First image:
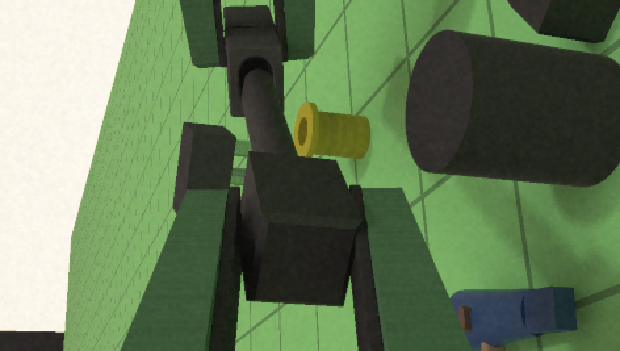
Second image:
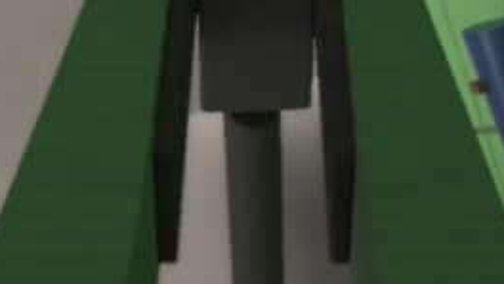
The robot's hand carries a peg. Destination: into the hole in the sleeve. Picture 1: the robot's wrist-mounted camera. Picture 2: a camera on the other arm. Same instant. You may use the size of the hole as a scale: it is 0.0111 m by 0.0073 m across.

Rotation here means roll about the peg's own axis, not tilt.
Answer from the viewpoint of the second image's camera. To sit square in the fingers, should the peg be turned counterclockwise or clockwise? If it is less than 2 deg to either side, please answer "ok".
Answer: clockwise
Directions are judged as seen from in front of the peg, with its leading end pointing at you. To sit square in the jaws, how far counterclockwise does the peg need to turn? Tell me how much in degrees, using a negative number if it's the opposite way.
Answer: -10
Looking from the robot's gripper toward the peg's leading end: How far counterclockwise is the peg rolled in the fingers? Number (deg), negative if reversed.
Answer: -10
